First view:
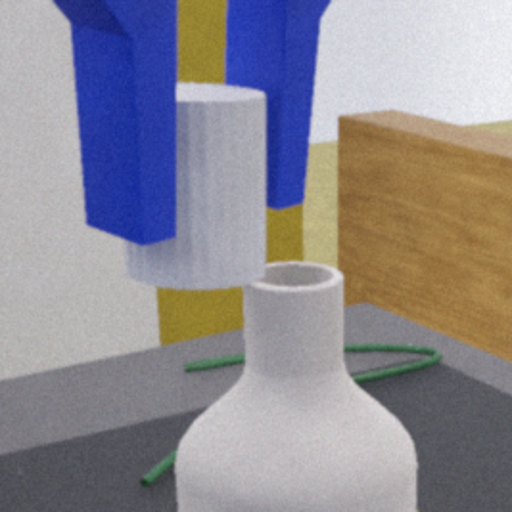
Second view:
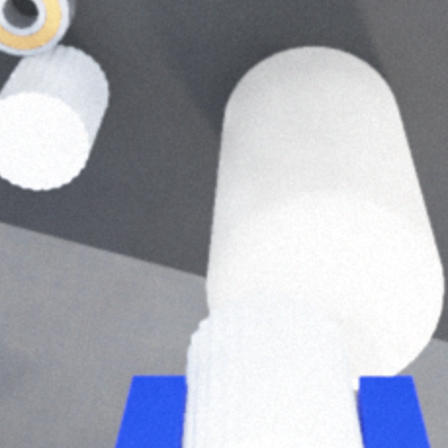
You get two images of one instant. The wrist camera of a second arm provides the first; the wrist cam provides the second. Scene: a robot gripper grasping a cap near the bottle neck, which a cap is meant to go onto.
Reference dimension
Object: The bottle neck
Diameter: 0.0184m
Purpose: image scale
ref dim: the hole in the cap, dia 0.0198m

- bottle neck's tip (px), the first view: [293, 275]
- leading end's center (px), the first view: [195, 271]
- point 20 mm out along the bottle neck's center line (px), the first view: [290, 164]
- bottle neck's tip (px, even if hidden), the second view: [335, 422]
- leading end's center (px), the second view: [267, 358]
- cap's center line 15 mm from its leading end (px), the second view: [271, 423]
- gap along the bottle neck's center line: 0.7 mm
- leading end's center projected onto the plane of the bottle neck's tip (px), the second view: [267, 355]
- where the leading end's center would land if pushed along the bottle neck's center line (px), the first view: [196, 275]
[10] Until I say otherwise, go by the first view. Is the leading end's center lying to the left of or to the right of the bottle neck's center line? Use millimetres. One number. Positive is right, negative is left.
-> -17.6
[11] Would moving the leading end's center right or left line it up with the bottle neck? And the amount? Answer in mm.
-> right, 17.6 mm
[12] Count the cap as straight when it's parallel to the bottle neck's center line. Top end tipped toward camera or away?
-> away
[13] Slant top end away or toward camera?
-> toward
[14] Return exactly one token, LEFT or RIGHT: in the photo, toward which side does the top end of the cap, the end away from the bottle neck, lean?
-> RIGHT
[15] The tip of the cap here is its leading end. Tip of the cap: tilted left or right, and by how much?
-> Left by 2°
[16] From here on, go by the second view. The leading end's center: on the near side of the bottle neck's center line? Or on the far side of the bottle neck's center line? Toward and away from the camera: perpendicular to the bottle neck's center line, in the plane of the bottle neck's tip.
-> near side
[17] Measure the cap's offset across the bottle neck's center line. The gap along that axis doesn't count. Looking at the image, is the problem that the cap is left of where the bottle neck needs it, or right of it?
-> It's left of it.
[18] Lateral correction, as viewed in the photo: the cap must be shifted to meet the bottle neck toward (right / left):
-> Right
